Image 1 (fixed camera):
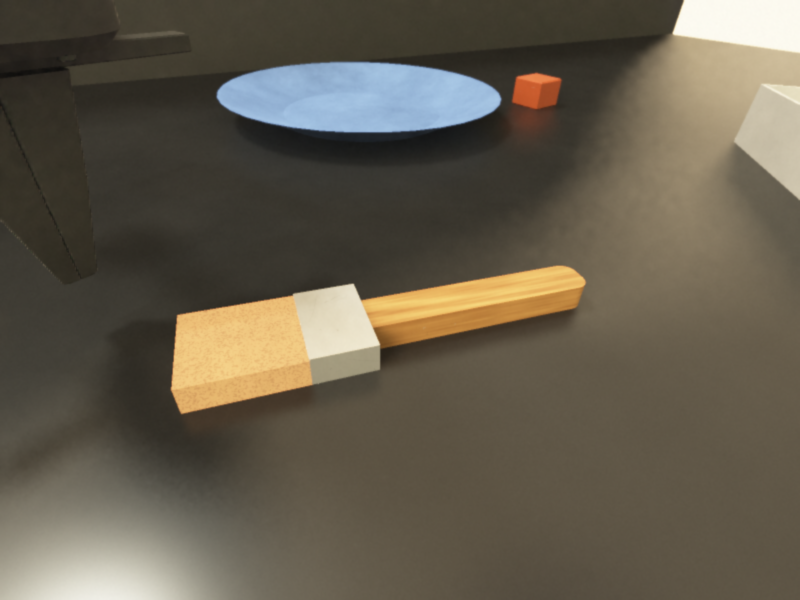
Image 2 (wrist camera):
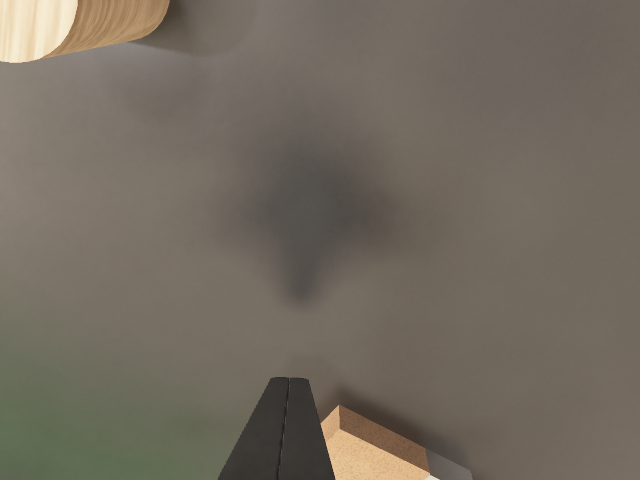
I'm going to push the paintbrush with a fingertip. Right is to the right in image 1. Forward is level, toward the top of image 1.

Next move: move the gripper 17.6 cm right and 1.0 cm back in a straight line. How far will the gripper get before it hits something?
All the way
